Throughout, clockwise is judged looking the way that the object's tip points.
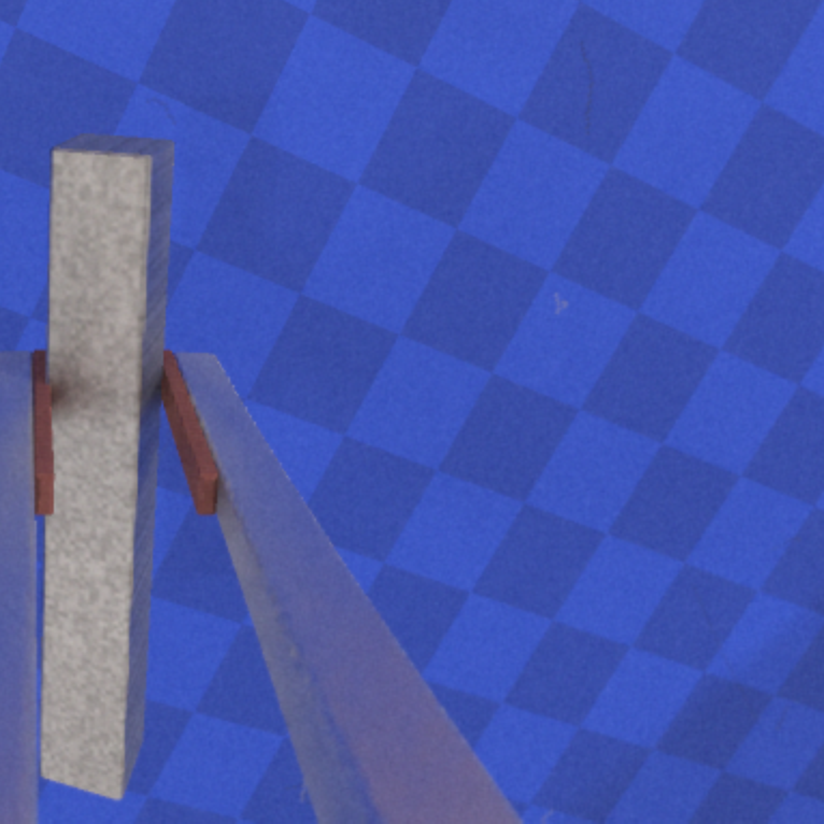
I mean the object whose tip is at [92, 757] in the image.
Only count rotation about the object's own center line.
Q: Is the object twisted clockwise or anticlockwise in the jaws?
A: Clockwise
